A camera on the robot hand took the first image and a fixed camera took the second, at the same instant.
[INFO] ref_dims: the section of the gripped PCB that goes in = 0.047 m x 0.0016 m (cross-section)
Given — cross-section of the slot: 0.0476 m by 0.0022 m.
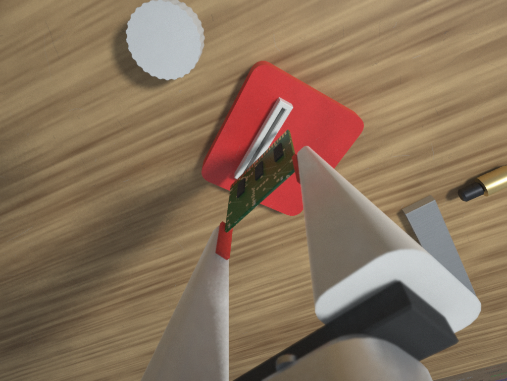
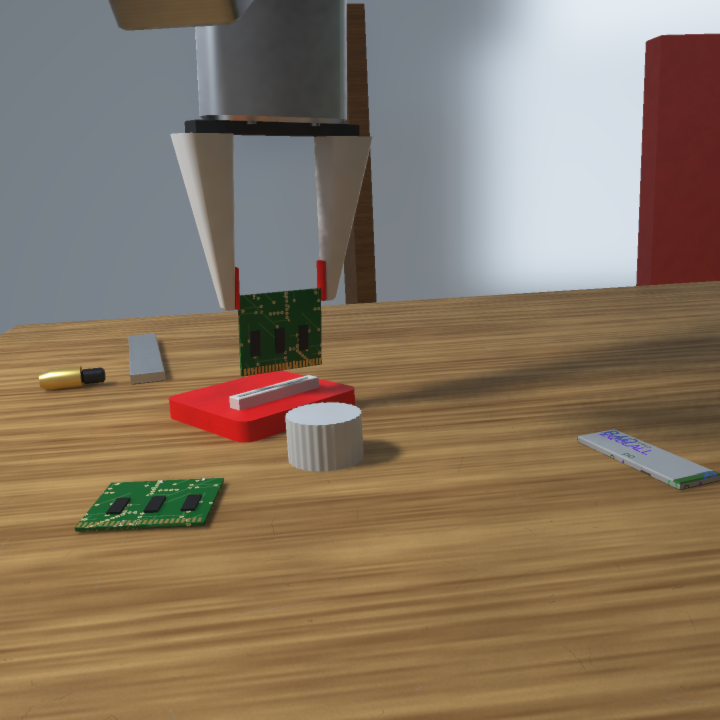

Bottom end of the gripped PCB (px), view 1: (258, 159)
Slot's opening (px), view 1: (262, 145)
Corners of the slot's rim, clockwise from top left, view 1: (282, 108), (285, 109), (244, 177), (241, 176)
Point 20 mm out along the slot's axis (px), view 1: (264, 161)
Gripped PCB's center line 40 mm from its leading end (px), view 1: (259, 199)
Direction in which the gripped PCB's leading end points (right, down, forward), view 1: [0.01, -0.53, 0.85]
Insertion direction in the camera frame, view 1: [-0.05, -0.54, 0.84]
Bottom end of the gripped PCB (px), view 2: (282, 370)
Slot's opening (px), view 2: (275, 386)
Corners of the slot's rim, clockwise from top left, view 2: (237, 396), (308, 376), (310, 377), (240, 396)
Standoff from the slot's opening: 7.6 mm
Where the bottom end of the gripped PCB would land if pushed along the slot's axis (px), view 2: (283, 383)
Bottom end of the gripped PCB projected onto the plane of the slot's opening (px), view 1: (258, 153)
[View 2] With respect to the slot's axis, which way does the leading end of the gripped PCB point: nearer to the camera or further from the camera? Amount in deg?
Further, 2°
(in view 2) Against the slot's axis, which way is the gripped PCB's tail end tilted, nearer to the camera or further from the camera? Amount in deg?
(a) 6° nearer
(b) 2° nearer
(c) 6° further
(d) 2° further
b
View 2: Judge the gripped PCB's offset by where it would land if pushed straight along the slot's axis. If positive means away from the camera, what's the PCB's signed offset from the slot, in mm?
+3.8 mm
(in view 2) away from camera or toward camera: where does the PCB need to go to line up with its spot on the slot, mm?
toward camera, 3.8 mm
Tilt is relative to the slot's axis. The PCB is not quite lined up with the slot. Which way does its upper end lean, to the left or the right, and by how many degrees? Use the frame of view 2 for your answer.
To the right, 3°
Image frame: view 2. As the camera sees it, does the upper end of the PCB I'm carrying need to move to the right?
No
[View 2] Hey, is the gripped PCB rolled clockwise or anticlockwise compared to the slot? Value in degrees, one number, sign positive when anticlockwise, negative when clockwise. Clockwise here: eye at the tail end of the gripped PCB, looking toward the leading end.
-14
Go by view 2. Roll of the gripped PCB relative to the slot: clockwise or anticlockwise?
Clockwise
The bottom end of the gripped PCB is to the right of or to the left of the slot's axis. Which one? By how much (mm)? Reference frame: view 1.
Left, 3.0 mm
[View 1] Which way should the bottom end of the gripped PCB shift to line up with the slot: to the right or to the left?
Right
